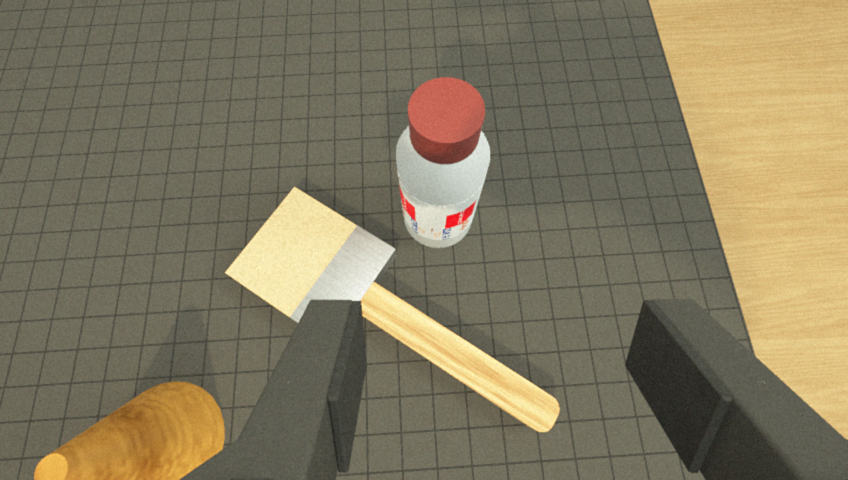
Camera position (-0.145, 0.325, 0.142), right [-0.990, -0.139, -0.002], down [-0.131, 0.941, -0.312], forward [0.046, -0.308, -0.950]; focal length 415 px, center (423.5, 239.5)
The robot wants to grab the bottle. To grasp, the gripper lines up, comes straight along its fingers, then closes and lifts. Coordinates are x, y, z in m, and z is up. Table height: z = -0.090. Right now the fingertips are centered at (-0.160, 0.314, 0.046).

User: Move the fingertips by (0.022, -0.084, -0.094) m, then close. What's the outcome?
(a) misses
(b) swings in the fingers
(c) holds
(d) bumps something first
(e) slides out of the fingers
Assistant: c

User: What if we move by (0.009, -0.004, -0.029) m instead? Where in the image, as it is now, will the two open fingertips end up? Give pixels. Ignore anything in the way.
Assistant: (351, 323) and (556, 323)

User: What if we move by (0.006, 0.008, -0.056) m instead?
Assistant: (366, 368) and (541, 368)

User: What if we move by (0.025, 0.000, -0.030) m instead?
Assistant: (295, 329) and (498, 329)

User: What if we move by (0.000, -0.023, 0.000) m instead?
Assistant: (381, 239) and (631, 239)
